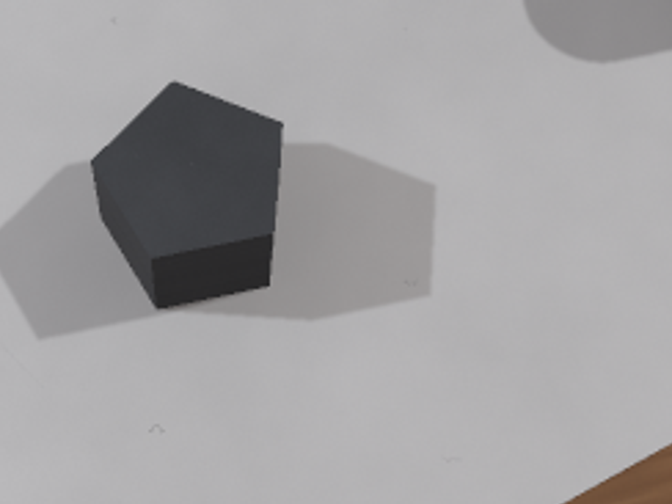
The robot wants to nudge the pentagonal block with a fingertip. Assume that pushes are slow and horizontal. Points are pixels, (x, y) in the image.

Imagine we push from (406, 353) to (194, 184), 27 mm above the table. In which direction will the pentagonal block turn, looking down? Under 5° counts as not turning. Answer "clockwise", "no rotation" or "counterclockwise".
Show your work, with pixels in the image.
In the image, it goes mostly left.
The center of mass is at (195, 199). Projected to the push's height, it's at (194, 184).
The push's line passes through the center of mass.
Pushing left, through the center of mass, slides it with almost no turn.
Answer: no rotation
